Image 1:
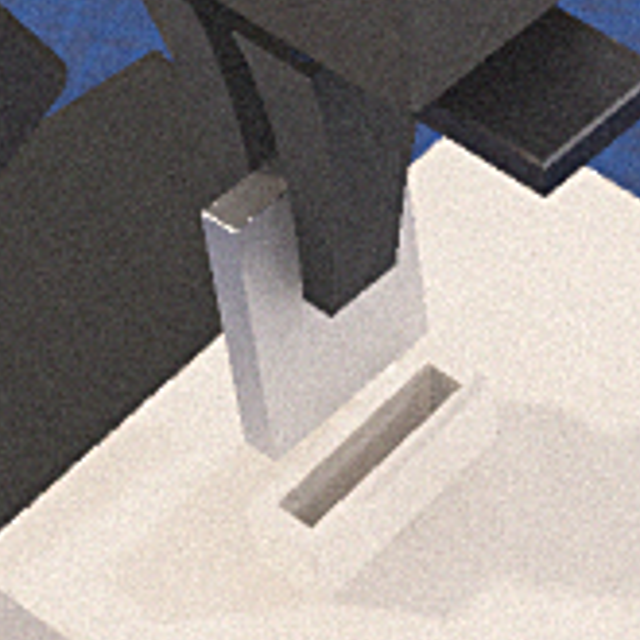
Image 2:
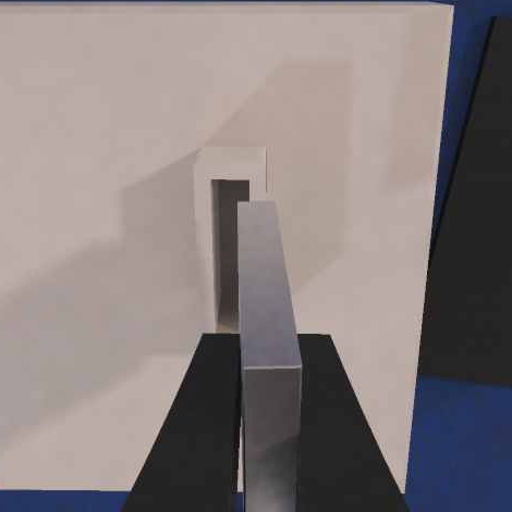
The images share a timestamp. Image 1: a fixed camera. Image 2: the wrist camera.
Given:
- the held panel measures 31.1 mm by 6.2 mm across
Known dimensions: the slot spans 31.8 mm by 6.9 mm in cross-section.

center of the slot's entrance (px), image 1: (370, 443)
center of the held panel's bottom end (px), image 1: (338, 386)
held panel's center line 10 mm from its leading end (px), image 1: (330, 339)
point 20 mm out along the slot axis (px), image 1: (354, 359)
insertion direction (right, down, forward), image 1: [0.00, 0.67, 0.74]
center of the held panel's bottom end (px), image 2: (256, 283)
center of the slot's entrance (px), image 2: (231, 261)
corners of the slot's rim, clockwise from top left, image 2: (210, 179), (249, 179), (250, 336), (215, 336)
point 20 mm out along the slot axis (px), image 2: (225, 310)
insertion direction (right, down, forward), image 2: [0.01, -0.38, 0.93]
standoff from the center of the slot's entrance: 9.6 mm
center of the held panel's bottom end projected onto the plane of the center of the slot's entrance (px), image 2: (257, 262)
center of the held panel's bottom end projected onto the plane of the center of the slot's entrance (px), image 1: (346, 427)

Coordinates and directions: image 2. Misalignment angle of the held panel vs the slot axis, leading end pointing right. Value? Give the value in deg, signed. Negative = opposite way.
-3

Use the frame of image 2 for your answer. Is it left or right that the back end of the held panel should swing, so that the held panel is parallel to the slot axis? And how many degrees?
left, 3°

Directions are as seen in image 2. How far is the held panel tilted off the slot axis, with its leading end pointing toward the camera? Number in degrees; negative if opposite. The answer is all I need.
4
